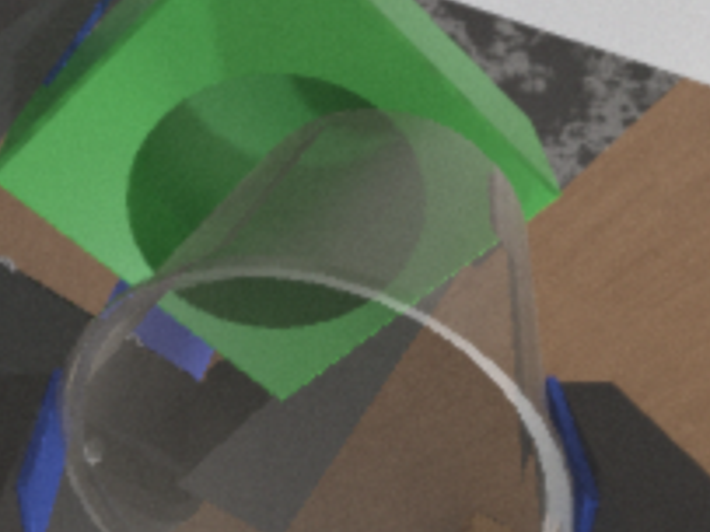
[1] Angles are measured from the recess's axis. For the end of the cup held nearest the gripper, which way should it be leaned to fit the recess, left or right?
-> right
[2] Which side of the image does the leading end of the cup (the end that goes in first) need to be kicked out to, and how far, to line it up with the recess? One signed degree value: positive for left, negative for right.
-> 15°
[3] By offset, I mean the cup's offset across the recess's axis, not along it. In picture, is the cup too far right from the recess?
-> Yes
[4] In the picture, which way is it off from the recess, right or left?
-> right
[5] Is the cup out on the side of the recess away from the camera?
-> Yes
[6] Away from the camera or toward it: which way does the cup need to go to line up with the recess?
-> toward
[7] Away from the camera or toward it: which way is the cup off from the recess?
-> away
